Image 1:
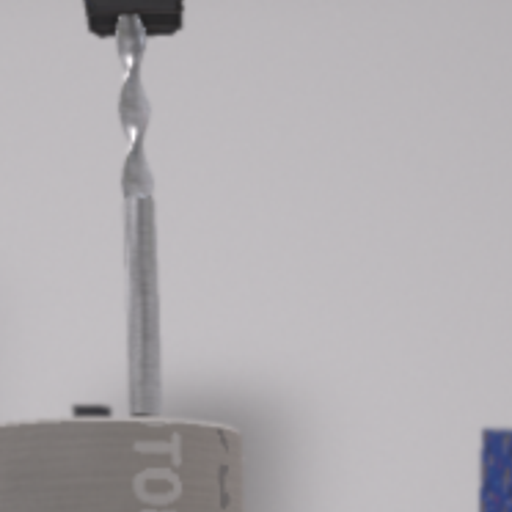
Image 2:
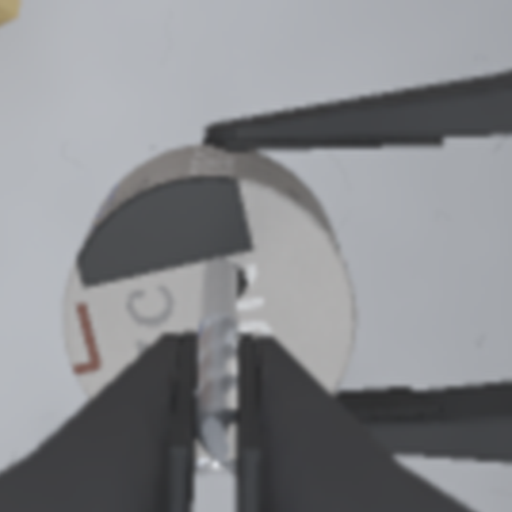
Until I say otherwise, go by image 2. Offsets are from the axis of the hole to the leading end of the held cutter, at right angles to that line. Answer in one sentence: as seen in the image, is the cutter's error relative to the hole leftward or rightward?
Its error is leftward.

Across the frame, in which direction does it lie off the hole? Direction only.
left

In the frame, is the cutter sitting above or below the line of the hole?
Above
